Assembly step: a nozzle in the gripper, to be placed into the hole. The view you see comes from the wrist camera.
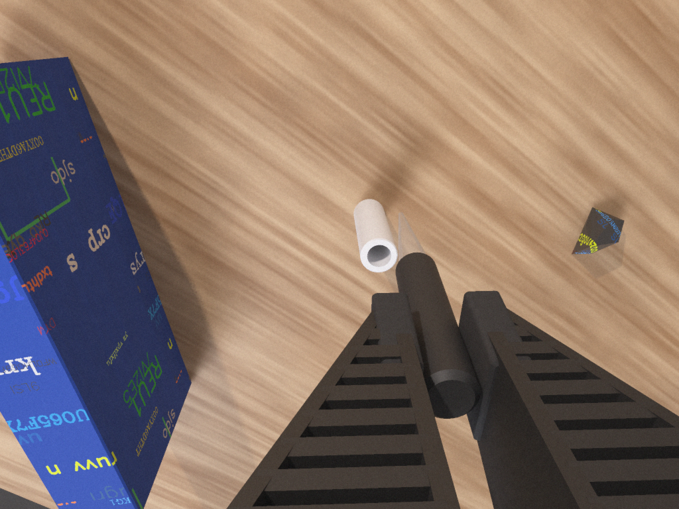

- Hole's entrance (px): (379, 256)
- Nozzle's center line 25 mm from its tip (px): (410, 250)
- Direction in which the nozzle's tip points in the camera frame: [0.02, -0.41, 0.91]
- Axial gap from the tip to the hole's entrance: 19.5 mm
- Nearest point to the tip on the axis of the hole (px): (385, 283)
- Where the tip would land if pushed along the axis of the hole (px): (392, 193)
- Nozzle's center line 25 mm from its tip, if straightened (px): (415, 250)
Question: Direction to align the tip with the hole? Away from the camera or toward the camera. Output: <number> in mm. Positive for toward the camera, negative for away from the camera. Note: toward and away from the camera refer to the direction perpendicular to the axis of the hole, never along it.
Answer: -19.5
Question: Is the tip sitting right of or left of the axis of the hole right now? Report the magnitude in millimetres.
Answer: 10.0 mm right
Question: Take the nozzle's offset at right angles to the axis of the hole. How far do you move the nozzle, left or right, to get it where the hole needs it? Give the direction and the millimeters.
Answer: 10.0 mm left
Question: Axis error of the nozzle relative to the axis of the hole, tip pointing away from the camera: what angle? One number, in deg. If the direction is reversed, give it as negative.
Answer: 1
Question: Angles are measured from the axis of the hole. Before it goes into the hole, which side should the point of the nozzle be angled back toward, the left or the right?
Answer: It should be angled back toward the left.
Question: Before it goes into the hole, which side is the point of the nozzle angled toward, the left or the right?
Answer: It's angled toward the right.
